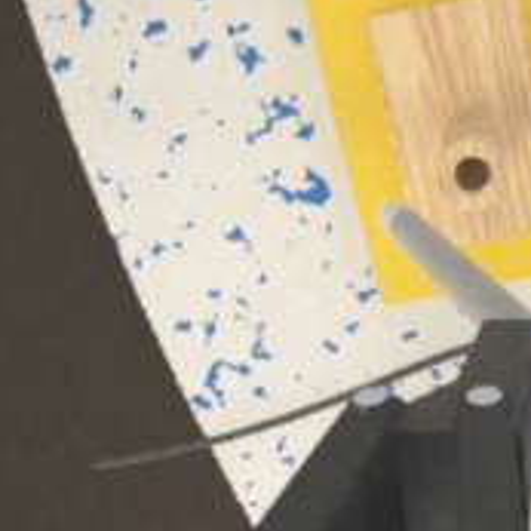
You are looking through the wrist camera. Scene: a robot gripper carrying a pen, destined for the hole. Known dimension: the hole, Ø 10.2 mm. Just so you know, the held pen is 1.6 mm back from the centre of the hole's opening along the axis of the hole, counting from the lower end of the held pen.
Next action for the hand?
Swing the pen's rear end 20 degrees left and 8 degrees away from the camera, pivoting on its leading end. Move the pen 18 mm right and 16 mm towards the camera. Then push it straight in.
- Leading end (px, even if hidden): [393, 214]
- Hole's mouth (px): [471, 175]
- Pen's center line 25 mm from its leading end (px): [419, 239]
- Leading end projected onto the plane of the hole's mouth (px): [394, 213]
